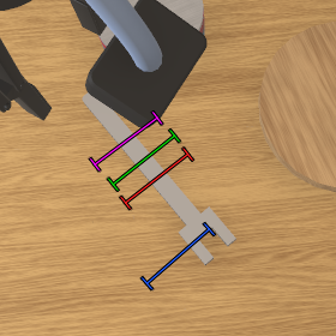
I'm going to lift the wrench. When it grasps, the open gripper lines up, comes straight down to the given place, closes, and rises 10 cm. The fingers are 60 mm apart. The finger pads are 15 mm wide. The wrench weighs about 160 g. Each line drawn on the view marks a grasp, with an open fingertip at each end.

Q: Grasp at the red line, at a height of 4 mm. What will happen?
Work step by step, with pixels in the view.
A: Open fingertips: (125, 202) and (187, 154)
Way in: clear.
The fingers overlap it by 4 mm from their tips.
Width at the pads: 12 mm
Once gripped, the pads press on it head-on.
Weight: about 160 g
Center of mass: (158, 178), 1 mm horizontally from the middle of where it's gripped
The pads can hold that.
Answer: It's held firmly, and lifts cleanly.
